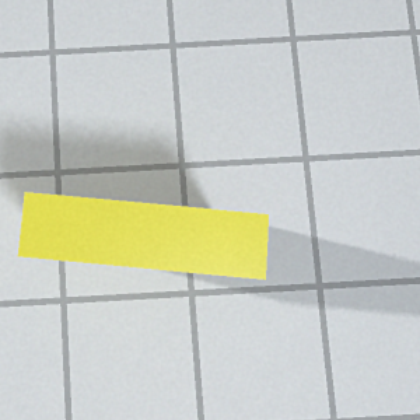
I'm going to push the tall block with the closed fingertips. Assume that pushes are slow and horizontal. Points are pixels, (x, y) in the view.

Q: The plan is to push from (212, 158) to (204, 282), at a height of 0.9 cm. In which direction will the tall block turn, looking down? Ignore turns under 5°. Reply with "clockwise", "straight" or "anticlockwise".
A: clockwise
